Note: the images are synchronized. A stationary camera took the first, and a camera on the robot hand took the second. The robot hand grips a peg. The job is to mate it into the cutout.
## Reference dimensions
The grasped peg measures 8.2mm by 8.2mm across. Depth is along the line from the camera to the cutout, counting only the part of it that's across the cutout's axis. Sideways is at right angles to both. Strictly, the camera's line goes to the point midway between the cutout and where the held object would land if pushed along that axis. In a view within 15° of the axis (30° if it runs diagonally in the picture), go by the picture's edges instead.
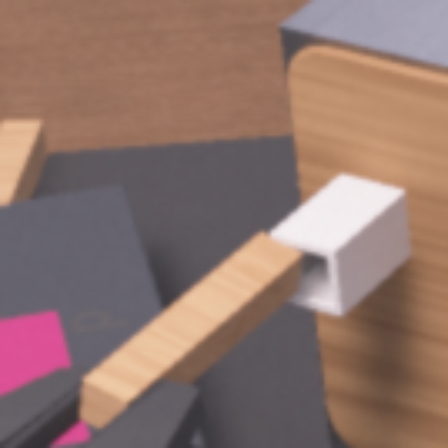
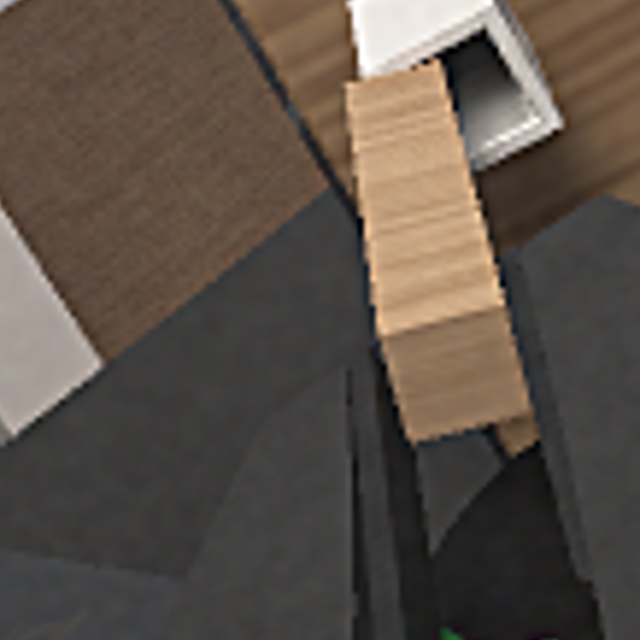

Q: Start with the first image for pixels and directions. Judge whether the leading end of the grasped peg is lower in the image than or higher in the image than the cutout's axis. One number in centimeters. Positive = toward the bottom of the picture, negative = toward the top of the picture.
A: -0.4
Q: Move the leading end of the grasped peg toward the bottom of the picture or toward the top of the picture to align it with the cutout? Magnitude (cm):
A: 0.4 cm down
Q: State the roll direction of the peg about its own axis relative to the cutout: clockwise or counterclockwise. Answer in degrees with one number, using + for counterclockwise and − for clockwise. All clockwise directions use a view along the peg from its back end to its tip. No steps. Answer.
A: -14
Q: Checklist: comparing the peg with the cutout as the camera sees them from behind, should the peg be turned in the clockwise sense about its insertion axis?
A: No
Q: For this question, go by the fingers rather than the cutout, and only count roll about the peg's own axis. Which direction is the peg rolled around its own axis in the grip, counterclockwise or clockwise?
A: clockwise
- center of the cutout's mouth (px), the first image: [306, 275]
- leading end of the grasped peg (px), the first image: [279, 261]
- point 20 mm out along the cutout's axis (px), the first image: [236, 334]
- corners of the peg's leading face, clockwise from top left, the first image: [261, 232], [302, 253], [297, 291], [256, 270]
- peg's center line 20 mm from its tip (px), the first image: [209, 321]
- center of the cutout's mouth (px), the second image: [463, 100]
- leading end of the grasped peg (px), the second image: [403, 116]
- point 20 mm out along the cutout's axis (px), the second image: [488, 189]
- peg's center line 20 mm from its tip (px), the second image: [422, 206]
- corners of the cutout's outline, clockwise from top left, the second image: [388, 81], [486, 29], [537, 118], [440, 170]
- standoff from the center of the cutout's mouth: 0.0 cm
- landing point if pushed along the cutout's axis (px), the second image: [403, 115]
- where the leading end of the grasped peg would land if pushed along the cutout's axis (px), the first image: [280, 261]
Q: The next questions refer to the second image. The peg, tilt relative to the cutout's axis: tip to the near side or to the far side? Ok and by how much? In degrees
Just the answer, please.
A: 0 deg
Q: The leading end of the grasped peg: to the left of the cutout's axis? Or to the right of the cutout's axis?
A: left
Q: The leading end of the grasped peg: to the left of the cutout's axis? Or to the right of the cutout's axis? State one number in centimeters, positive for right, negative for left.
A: -0.5
